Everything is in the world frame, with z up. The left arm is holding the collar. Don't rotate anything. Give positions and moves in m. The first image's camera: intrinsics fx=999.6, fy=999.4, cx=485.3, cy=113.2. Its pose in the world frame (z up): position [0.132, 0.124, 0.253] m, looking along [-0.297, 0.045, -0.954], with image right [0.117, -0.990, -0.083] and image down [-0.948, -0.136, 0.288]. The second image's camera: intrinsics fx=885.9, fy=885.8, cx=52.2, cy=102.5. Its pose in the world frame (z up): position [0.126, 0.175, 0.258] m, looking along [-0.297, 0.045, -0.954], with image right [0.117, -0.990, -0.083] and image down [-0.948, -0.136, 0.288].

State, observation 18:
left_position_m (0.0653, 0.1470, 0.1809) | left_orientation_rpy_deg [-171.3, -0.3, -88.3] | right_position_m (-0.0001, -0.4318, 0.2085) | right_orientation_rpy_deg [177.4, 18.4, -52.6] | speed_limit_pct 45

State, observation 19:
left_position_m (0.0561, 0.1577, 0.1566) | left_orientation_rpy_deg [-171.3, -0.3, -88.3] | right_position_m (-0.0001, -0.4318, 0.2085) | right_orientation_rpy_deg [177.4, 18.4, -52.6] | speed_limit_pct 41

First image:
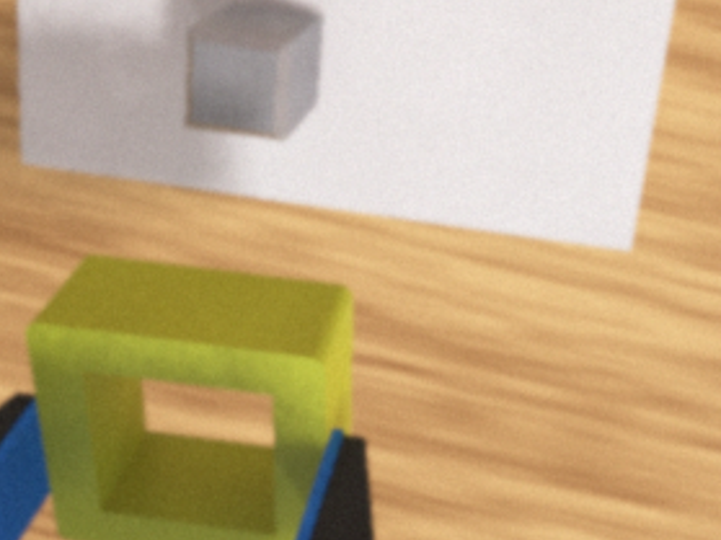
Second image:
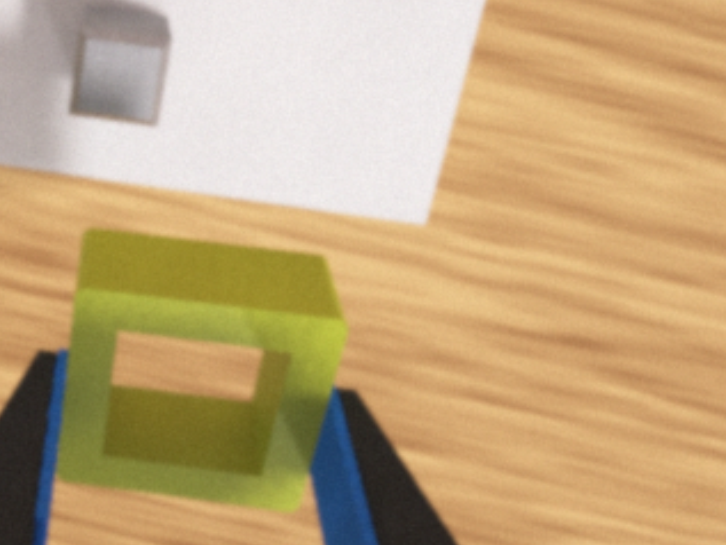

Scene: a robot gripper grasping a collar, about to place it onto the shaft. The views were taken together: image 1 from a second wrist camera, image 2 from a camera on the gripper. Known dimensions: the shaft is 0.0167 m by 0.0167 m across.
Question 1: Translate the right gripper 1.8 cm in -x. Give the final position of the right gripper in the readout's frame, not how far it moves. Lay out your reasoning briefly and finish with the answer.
Now at (-0.0001, -0.4318, 0.2085)
Move by (-0.0180, 0.0000, 0.0000)
x: -0.0001 - 0.0180 = -0.0181
y: -0.4318 + 0.0000 = -0.4318
z: 0.2085 + 0.0000 = 0.2085
Answer: (-0.0181, -0.4318, 0.2085)

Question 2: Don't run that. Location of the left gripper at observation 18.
(0.0653, 0.1470, 0.1809)

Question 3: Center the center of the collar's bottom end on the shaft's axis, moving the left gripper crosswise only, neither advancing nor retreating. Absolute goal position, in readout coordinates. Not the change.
(0.0800, 0.1713, 0.1566)

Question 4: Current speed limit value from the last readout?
41%
